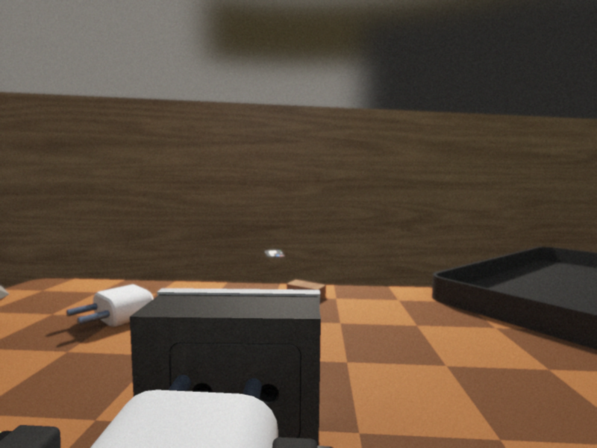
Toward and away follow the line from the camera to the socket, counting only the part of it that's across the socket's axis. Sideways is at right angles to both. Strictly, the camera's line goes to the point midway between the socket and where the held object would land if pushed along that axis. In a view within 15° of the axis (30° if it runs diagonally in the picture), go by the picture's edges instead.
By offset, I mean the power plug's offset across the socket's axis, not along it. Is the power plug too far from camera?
No

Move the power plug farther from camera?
Yes

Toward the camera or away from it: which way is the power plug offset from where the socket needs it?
Toward

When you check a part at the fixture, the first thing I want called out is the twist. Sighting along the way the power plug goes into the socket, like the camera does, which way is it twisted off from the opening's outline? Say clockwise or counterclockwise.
clockwise

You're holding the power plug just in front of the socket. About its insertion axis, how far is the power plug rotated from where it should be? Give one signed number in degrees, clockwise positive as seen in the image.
+2°

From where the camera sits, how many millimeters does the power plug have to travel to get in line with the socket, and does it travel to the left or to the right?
5.3 mm, to the right

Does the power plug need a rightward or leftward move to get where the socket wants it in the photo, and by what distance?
Rightward, 5.3 mm

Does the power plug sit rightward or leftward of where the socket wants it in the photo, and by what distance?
Leftward, 5.3 mm
